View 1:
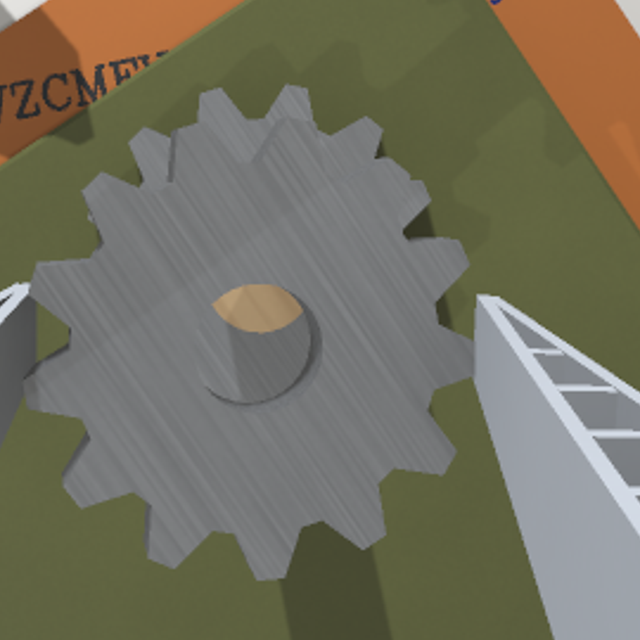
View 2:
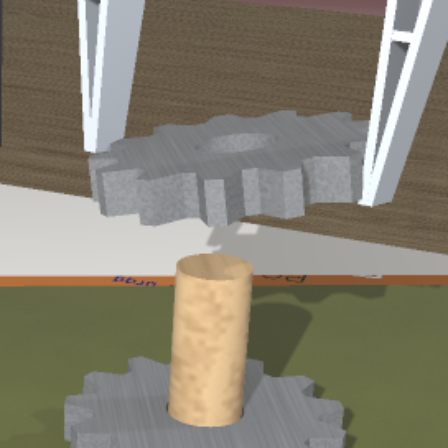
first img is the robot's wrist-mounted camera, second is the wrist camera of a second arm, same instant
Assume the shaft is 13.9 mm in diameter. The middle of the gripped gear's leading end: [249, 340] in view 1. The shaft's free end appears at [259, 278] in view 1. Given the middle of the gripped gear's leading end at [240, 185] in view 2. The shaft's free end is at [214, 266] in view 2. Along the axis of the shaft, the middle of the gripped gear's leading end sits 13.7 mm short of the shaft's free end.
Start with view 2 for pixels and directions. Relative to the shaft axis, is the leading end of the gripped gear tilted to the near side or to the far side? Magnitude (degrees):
near side, 3.4°

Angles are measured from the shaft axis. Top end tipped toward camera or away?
away

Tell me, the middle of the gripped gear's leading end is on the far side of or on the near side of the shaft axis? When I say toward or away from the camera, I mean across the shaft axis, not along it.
far side

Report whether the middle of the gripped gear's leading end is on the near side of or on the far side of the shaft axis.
far side

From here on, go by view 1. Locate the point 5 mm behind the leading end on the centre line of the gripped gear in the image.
[255, 345]

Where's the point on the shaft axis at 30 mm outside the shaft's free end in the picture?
[255, 300]

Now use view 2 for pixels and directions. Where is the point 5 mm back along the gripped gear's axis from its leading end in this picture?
[237, 158]

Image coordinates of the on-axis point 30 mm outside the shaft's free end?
[225, 103]

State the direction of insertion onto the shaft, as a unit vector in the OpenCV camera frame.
[-0.02, 0.90, 0.43]

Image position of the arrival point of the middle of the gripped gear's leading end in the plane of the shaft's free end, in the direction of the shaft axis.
[234, 257]

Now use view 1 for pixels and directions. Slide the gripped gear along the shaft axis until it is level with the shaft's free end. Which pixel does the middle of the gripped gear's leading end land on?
[251, 327]

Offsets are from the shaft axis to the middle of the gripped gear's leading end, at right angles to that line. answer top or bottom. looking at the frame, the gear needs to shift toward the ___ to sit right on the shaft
top

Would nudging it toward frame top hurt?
No
